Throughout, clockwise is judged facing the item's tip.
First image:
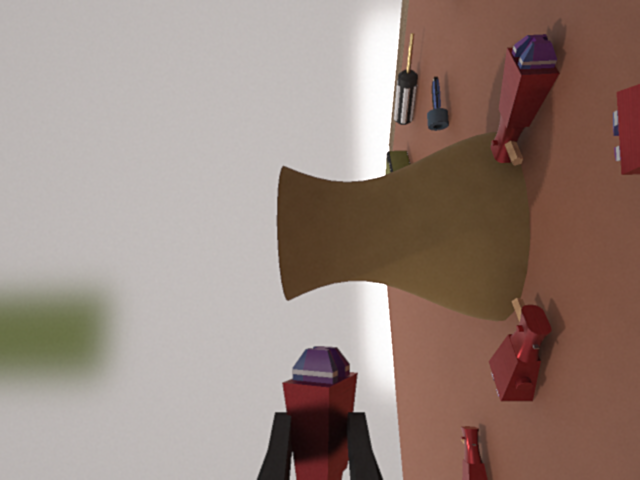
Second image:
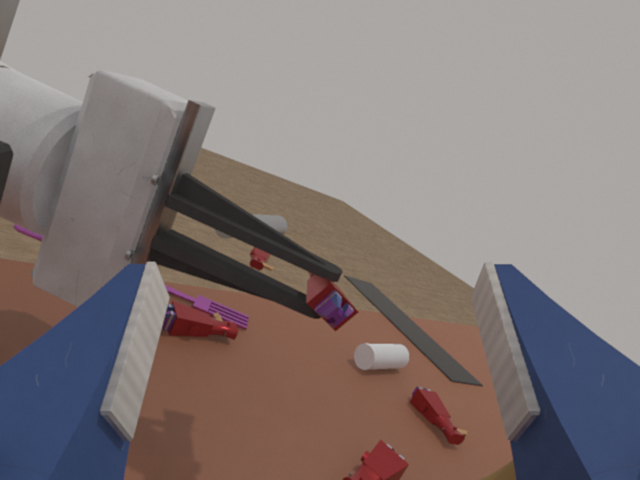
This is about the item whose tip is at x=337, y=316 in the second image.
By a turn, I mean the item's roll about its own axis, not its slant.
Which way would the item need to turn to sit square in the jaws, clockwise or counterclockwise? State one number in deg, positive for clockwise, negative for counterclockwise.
-26

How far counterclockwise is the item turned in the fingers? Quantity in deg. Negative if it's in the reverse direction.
-26
